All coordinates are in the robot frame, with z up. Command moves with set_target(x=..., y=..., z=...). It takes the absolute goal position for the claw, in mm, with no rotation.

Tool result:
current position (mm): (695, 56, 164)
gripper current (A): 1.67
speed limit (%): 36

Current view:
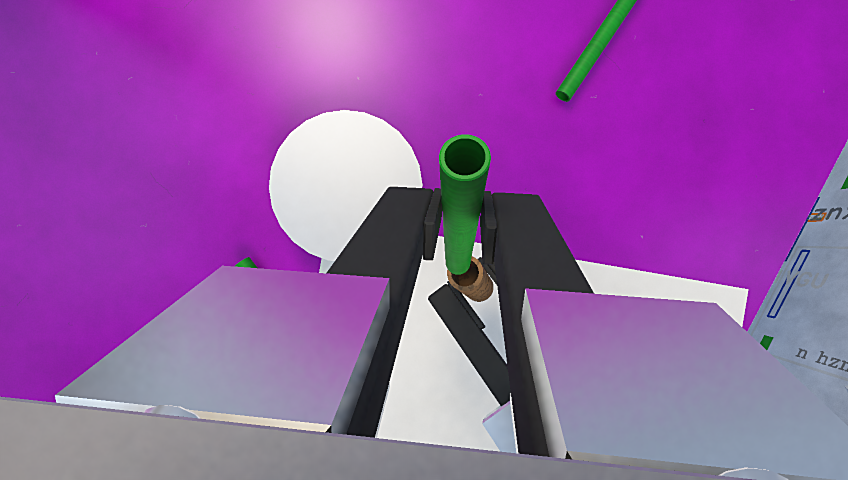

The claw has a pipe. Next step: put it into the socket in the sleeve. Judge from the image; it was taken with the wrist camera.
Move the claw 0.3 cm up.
set_target(x=695, y=56, z=167)
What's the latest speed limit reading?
36%
